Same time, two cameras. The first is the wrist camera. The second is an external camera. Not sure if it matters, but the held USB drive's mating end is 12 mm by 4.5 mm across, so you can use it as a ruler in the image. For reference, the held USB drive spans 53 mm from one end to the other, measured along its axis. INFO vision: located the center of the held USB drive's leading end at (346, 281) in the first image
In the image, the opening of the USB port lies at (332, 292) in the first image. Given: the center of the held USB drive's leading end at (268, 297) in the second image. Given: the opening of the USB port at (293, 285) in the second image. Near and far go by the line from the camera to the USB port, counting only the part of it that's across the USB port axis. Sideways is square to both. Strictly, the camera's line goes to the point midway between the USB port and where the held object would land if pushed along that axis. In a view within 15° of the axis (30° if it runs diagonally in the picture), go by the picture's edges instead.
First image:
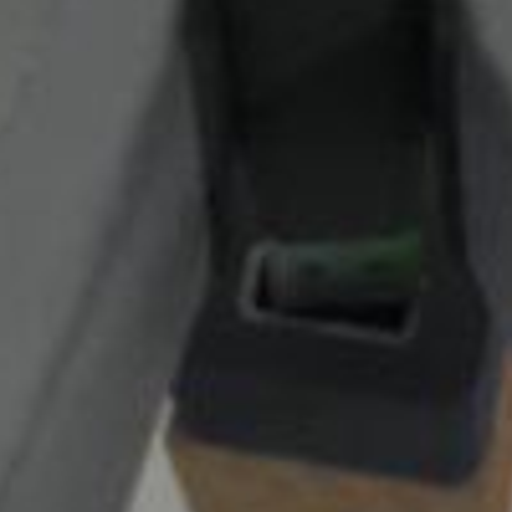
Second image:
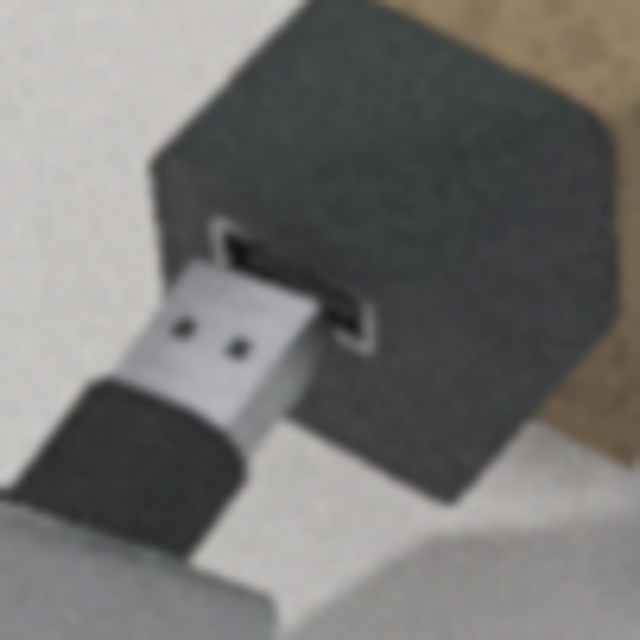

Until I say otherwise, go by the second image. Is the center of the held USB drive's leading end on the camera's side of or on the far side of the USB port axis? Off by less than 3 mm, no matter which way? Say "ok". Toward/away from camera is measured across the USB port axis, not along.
ok

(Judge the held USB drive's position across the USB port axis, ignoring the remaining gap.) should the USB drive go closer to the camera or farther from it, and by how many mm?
closer to the camera, 1 mm

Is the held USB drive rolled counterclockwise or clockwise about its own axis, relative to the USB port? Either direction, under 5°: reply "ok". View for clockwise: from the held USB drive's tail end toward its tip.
Counterclockwise

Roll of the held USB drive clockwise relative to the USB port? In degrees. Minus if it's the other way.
-15

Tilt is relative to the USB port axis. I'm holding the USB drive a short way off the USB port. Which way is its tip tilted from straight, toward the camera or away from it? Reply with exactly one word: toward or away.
toward

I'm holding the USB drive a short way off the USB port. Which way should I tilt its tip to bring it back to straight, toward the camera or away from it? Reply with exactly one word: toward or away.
away

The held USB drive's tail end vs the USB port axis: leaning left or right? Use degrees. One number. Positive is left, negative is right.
-6

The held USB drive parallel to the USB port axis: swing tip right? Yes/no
Yes
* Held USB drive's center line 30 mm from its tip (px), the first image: (325, 53)
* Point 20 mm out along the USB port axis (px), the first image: (314, 190)
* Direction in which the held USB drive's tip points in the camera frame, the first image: [0.07, 0.63, 0.77]
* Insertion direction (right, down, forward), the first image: [0.09, 0.49, 0.87]
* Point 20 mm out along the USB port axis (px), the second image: (123, 469)
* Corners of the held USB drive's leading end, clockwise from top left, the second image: (194, 256), (319, 301), (341, 339), (218, 293)
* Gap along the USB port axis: 2 mm
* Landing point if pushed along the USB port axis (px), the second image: (281, 283)
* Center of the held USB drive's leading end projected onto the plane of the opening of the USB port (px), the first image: (347, 289)

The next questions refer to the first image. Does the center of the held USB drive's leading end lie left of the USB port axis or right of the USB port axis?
Right

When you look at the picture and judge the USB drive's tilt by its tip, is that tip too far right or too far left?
The tip is too far left.

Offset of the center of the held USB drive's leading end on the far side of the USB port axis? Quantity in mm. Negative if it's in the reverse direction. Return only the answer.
0
